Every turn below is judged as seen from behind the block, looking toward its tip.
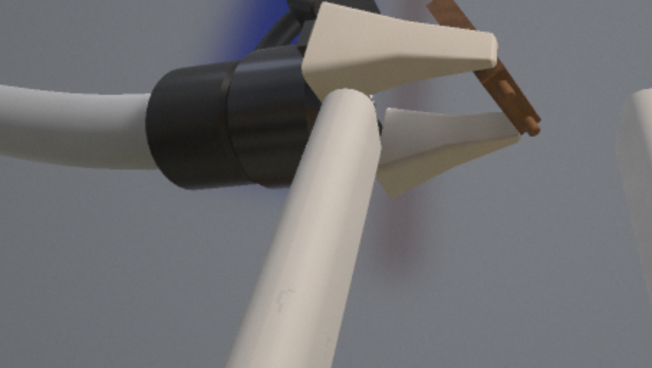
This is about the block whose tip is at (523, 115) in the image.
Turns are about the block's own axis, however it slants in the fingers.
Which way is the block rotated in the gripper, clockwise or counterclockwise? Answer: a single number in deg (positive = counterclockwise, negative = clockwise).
-11
